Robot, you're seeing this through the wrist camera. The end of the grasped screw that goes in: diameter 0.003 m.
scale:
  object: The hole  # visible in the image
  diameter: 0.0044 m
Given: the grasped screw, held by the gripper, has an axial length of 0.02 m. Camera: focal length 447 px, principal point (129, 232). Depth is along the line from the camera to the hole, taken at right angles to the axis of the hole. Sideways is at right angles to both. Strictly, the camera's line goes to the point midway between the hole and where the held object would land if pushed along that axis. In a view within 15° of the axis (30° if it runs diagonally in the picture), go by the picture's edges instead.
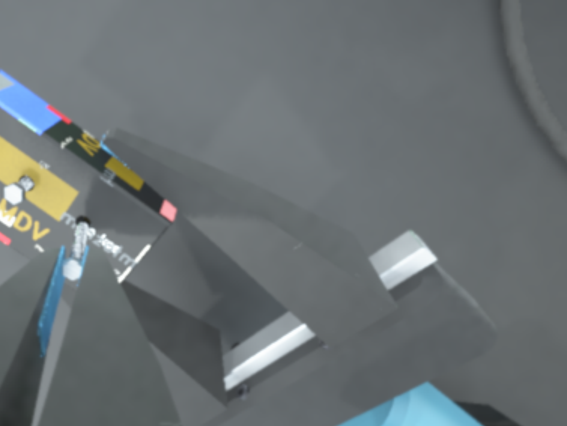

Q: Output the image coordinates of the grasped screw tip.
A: (83, 227)
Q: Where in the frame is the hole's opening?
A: (83, 223)
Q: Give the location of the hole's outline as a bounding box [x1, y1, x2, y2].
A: [75, 215, 91, 230]
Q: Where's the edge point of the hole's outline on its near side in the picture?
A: (87, 217)
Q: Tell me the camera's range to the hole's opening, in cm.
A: 11.6 cm
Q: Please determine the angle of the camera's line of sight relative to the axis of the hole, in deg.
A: 33
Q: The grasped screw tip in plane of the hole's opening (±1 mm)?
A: yes
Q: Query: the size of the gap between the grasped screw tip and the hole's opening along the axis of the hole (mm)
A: 0.4
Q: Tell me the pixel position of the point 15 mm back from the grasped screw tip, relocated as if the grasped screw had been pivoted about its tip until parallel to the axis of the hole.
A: (62, 257)
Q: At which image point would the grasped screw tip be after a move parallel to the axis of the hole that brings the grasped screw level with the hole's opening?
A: (83, 227)
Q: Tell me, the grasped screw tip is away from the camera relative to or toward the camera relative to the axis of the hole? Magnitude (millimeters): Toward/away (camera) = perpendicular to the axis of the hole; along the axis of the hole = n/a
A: 0.9 mm away
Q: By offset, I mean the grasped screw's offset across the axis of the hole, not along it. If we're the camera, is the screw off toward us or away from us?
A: away from us
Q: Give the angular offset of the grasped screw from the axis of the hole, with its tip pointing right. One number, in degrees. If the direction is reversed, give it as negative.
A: -10
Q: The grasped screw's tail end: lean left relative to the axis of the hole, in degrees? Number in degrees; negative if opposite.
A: -10
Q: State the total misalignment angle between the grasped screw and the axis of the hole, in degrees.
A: 12
